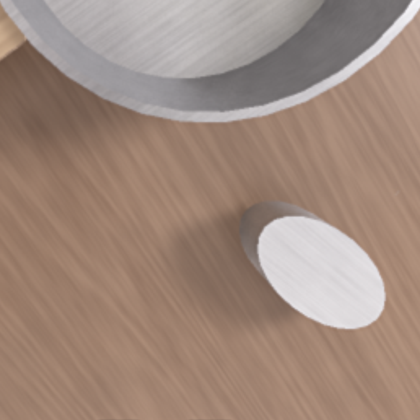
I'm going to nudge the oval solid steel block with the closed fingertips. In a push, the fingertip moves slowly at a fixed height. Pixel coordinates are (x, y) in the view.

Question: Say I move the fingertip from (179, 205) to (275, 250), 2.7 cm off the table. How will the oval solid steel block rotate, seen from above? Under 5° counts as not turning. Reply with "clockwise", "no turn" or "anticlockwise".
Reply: no turn
